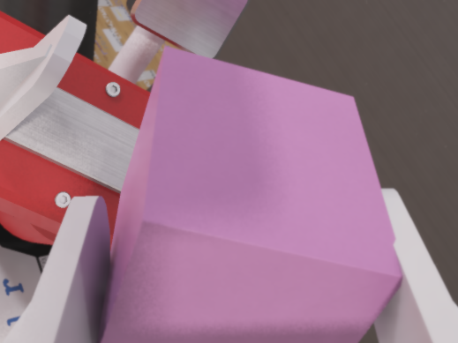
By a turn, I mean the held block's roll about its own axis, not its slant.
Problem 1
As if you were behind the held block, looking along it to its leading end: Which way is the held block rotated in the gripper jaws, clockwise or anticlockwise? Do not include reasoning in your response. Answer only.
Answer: Clockwise
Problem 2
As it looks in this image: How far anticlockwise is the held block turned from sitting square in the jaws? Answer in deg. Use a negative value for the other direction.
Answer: -19
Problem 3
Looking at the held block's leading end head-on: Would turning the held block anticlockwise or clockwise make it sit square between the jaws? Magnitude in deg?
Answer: 19° clockwise
